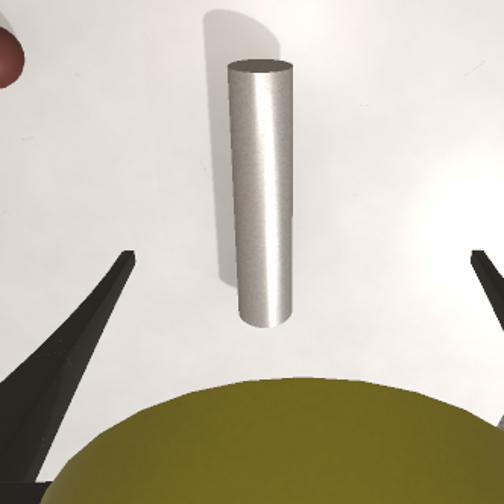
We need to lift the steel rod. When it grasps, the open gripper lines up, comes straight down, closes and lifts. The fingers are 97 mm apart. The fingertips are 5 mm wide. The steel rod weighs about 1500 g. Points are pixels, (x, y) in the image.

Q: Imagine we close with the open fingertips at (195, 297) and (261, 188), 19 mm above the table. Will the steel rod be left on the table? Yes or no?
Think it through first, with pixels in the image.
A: Way in: a finger hits the steel rod at (260, 197).
Answer: Yes
